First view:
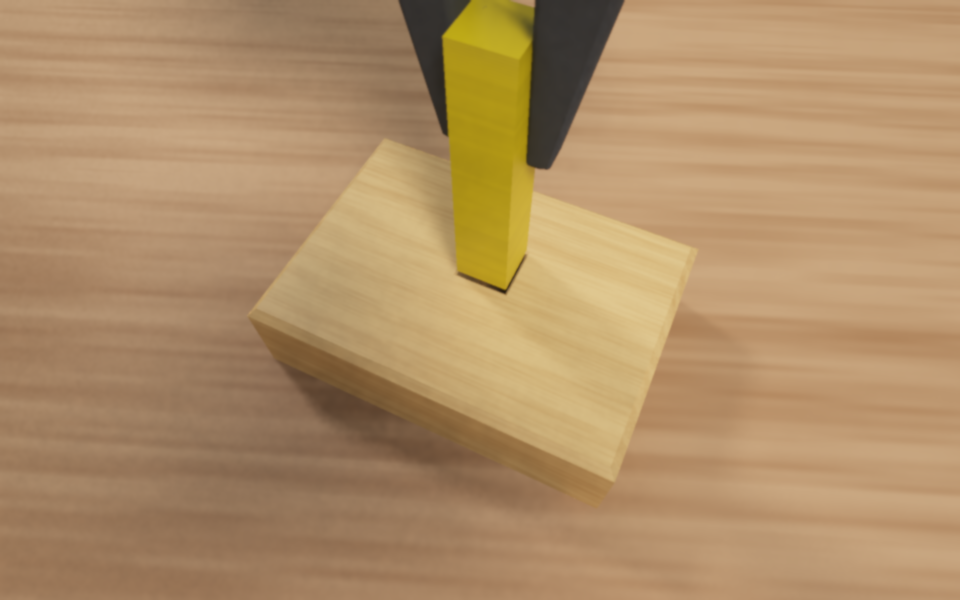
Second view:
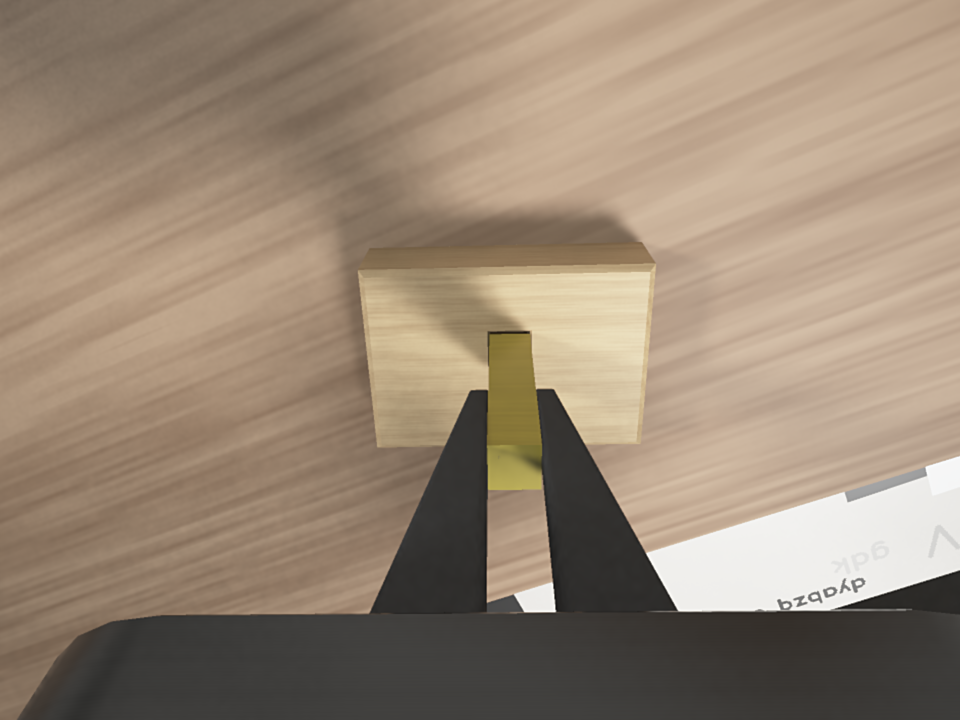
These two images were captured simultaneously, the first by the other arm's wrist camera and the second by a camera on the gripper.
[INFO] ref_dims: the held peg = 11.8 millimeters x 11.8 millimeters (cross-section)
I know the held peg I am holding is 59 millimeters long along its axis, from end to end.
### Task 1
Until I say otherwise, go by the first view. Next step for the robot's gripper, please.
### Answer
It's lined up and straight, so slide it straight in.
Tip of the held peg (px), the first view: (492, 260)
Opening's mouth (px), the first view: (492, 263)
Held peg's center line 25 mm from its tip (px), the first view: (494, 183)
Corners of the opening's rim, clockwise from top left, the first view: (479, 234), (526, 253), (505, 293), (456, 273)
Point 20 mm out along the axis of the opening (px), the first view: (493, 205)
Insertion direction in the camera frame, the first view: [0.00, 0.52, 0.85]
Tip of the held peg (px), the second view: (510, 352)
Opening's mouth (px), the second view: (509, 350)
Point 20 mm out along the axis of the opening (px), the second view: (511, 382)
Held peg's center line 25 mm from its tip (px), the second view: (511, 393)
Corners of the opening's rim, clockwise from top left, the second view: (489, 332), (530, 331), (530, 368), (489, 369)
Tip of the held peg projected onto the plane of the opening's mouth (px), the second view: (509, 350)
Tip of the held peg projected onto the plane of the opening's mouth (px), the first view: (492, 263)
